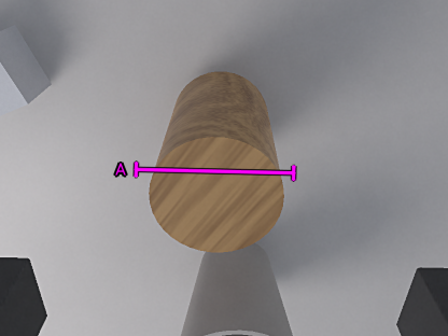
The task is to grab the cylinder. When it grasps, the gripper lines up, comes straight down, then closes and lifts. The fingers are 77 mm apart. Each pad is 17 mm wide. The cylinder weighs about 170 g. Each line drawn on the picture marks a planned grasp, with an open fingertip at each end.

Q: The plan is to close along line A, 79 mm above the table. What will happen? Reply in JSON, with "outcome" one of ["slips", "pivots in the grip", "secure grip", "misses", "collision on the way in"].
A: {"outcome": "secure grip"}
